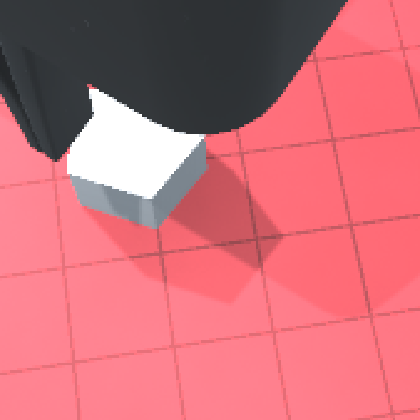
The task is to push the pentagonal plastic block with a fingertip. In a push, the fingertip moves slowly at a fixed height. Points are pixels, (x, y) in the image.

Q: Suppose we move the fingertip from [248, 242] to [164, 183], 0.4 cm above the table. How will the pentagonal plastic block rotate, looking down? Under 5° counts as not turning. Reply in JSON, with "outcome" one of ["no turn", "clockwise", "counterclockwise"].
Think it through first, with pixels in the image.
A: In the image, it goes mostly left.
The center of mass is at [134, 151]. Projected to the push's height, it's at [137, 163].
The push's line passes through the center of mass.
Pushing left, through the center of mass, slides it with almost no turn.
Answer: {"outcome": "no turn"}
